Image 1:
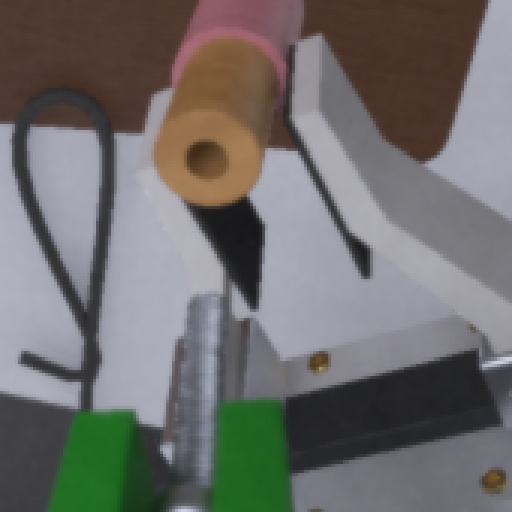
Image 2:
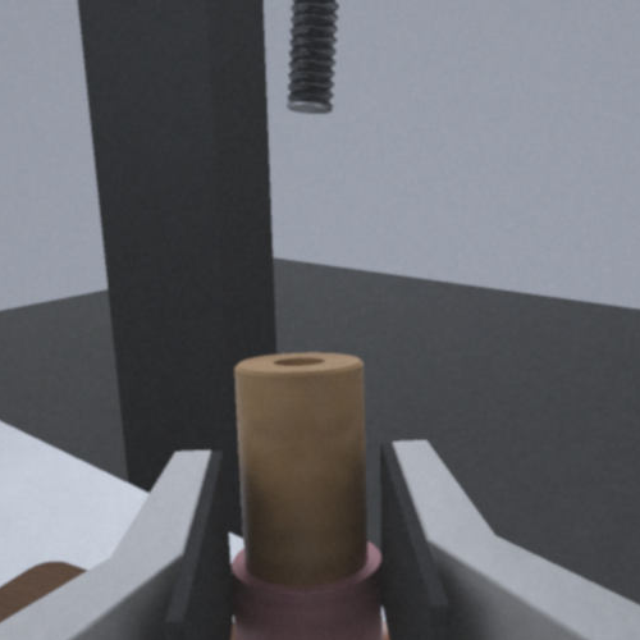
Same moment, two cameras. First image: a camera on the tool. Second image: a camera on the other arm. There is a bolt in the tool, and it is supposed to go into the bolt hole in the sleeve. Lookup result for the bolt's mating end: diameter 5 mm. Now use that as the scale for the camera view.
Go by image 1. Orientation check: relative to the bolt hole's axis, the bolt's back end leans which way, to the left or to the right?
Right
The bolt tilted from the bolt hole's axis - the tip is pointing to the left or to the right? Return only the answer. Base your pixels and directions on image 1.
Left
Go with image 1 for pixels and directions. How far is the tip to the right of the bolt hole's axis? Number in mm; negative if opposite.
+4.7
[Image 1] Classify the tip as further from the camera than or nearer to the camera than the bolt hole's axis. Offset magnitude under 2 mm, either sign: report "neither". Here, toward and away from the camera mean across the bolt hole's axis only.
Further
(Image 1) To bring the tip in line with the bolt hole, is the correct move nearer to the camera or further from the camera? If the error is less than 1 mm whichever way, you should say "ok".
Nearer
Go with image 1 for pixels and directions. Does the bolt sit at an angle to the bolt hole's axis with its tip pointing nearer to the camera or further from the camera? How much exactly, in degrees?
2° further
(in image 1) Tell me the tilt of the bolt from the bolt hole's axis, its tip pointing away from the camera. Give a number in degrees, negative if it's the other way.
+2
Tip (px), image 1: (208, 307)
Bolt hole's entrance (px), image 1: (206, 160)
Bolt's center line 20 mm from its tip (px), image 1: (198, 422)
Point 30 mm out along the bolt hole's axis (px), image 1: (168, 293)
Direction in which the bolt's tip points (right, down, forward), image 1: [0.00, -0.72, 0.69]
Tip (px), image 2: (309, 110)
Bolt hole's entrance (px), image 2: (299, 361)
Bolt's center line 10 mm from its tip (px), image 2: (315, 8)
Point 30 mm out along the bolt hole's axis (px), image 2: (288, 92)
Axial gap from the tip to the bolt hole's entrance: 27.1 mm
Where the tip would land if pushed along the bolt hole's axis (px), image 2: (318, 368)
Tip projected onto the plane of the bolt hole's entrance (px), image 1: (236, 186)
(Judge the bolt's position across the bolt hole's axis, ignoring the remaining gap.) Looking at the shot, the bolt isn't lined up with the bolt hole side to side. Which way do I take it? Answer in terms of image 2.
Left
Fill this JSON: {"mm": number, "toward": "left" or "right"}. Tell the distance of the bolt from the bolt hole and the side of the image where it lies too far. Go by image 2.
{"mm": 2.1, "toward": "right"}
